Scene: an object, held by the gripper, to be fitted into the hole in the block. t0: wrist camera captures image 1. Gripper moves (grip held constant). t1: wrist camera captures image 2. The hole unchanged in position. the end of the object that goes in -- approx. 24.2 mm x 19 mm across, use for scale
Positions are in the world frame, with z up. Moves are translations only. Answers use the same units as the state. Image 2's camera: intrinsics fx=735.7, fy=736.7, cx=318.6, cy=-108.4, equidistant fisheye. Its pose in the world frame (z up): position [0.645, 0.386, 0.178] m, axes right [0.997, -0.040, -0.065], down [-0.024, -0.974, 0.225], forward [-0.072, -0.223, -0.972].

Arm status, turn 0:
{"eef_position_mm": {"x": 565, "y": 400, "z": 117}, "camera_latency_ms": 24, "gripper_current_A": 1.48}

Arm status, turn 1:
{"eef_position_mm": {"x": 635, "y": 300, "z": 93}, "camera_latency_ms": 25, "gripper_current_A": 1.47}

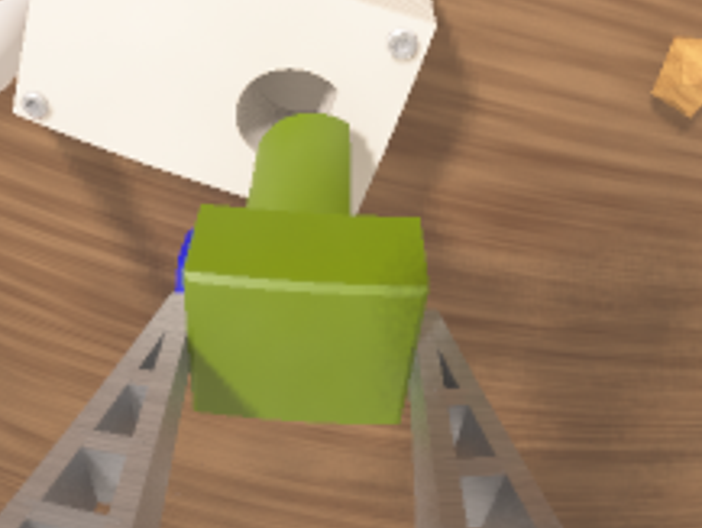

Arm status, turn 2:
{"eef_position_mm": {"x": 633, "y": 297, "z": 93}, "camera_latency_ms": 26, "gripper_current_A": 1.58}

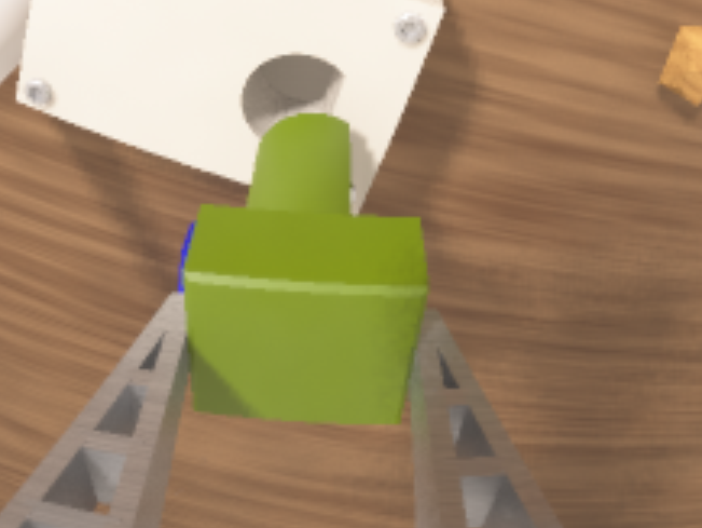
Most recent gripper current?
1.58 A
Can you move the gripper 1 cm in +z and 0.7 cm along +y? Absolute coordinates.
{"x": 633, "y": 304, "z": 103}
